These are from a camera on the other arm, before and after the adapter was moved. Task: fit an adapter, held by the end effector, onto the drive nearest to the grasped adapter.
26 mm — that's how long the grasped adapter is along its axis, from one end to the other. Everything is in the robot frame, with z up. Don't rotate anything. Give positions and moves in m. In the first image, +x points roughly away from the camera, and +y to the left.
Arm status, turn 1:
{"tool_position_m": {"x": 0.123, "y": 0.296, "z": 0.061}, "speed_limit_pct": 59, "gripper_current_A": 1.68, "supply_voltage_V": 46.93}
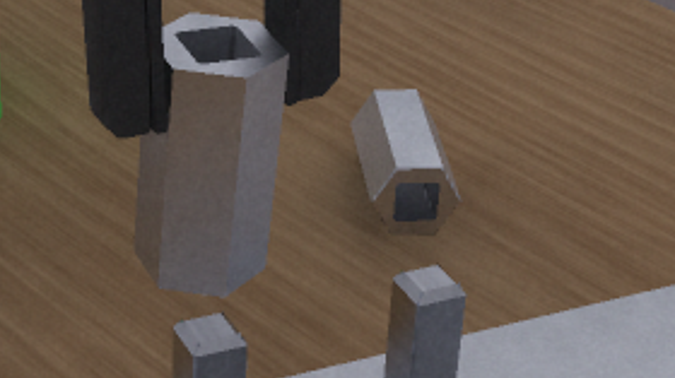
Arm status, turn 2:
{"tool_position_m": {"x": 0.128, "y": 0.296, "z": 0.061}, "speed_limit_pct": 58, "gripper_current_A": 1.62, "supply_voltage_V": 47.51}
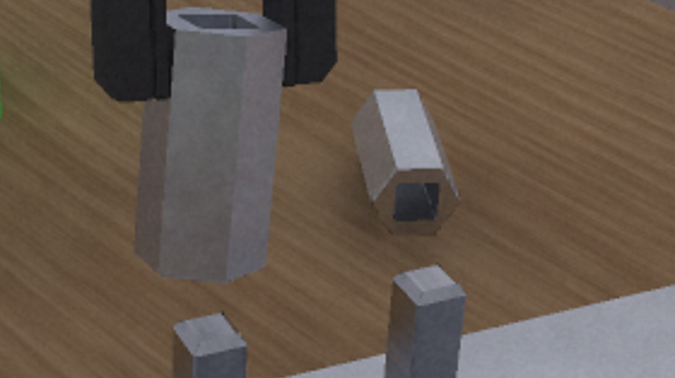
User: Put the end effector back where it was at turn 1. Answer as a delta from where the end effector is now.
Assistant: {"x": -0.005, "y": 0.000, "z": 0.000}
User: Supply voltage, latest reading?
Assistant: 47.51 V
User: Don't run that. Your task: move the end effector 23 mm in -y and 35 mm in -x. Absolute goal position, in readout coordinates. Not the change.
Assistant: {"x": 0.093, "y": 0.273, "z": 0.061}
